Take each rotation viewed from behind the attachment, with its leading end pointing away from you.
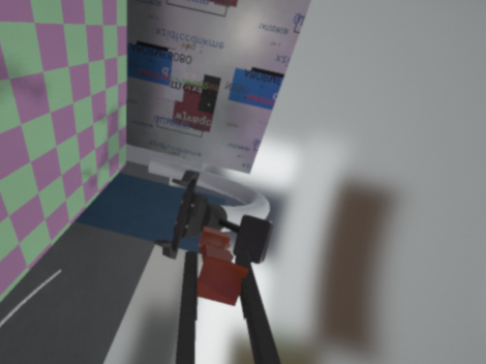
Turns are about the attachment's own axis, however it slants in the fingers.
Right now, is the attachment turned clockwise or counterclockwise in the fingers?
Clockwise

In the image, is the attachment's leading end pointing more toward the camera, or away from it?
Away

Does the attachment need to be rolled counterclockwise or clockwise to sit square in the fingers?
Counterclockwise
